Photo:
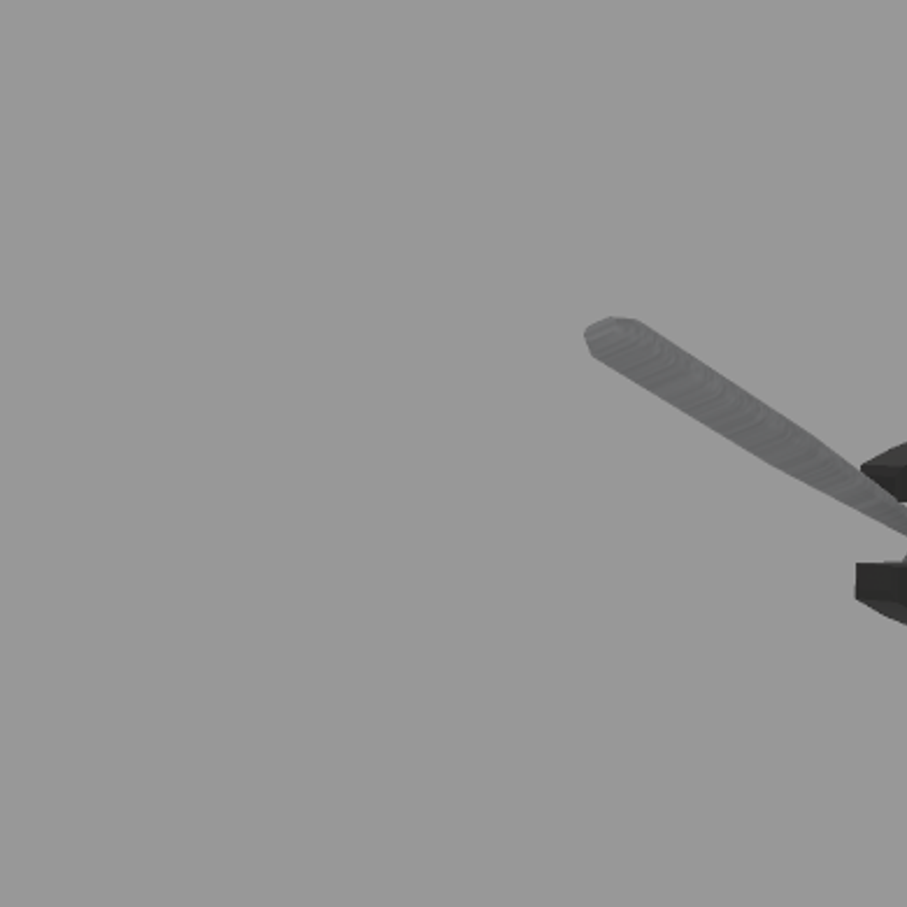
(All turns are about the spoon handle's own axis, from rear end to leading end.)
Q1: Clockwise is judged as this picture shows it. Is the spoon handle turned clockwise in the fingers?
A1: no
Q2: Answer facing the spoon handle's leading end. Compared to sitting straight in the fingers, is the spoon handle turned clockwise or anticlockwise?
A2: anticlockwise
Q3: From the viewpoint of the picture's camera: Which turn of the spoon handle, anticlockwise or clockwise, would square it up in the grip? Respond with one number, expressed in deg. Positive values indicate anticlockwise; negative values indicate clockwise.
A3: -23
